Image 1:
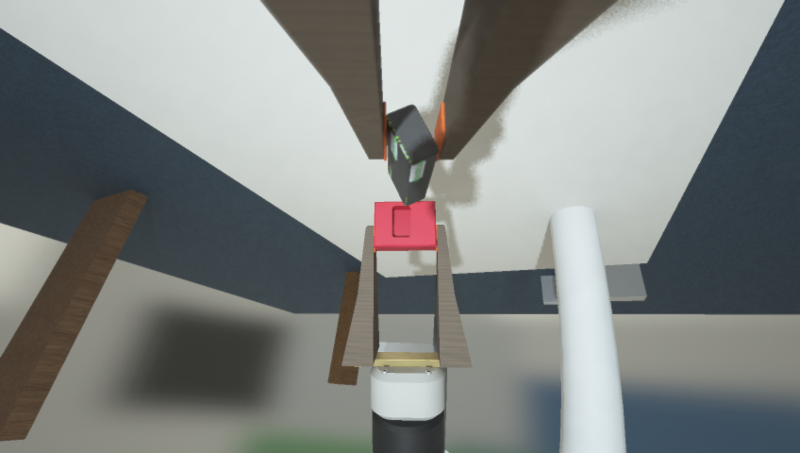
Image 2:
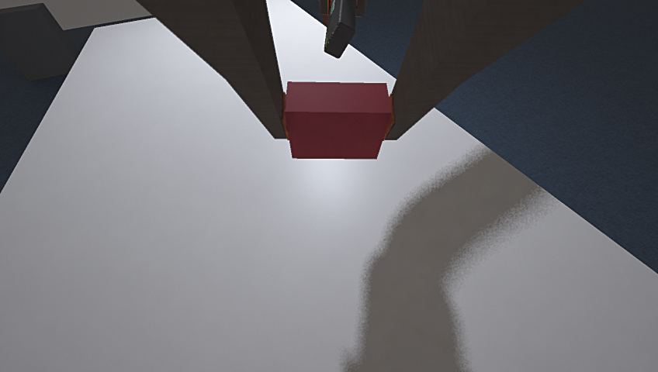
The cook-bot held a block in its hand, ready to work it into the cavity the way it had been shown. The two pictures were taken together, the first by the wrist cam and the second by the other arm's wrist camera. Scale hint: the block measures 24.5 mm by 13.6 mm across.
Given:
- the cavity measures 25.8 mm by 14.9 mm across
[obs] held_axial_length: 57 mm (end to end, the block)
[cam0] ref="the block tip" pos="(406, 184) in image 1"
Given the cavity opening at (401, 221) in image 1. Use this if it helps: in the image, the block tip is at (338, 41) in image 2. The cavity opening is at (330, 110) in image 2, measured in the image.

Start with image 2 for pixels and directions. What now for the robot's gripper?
Tilt the block's rear end 5° to the left, pivoting on its tip. Turn it 25° clockwise, as seen from its rear end. Move the block 6.6 mm to the left and 4.5 mm toward the viewer. Then slide it straight in.
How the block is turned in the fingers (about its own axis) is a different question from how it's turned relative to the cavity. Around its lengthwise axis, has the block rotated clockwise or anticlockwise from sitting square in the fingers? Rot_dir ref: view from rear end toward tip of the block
Anticlockwise
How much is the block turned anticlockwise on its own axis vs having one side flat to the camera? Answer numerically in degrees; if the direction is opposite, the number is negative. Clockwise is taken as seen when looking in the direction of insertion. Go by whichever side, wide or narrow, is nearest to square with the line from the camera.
24
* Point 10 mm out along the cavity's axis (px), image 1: (400, 218)
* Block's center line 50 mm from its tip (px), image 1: (411, 141)
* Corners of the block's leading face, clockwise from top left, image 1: (387, 171), (407, 162), (425, 197), (405, 206)
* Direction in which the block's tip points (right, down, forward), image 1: [-0.02, 0.24, 0.97]
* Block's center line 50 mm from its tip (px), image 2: (342, 4)
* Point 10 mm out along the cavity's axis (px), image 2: (330, 97)
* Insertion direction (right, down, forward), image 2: [0.01, 0.87, -0.49]
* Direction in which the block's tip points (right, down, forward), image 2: [-0.07, 0.87, -0.49]
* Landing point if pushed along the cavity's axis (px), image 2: (342, 115)
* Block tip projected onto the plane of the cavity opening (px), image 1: (410, 216)
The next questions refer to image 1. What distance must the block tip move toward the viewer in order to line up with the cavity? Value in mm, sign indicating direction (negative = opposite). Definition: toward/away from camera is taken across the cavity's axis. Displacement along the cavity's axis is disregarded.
2.9
